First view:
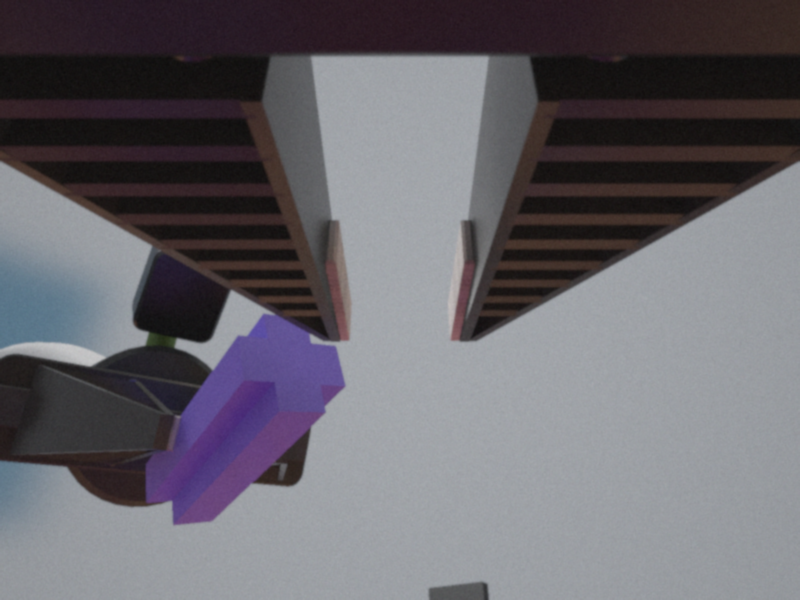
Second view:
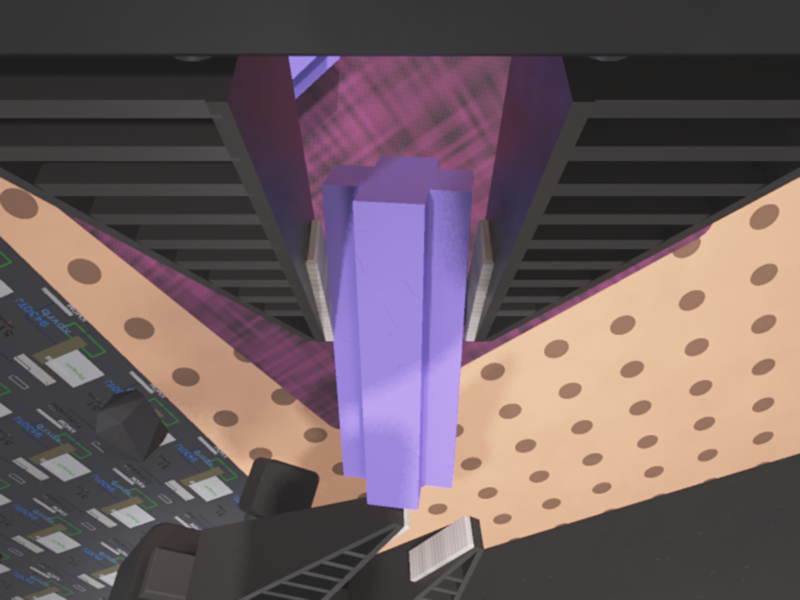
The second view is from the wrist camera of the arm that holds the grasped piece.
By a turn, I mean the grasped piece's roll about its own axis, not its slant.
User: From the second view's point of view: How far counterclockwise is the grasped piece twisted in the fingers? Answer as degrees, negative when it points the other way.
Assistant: -8
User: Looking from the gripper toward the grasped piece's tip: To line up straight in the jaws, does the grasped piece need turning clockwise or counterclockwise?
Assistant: Counterclockwise
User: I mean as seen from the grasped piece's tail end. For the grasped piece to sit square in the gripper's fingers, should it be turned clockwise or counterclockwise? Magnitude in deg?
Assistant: Counterclockwise, 8°
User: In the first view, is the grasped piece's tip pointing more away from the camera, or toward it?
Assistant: Toward
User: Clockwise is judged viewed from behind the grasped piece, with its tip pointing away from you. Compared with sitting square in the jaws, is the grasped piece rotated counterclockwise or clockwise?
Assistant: Clockwise
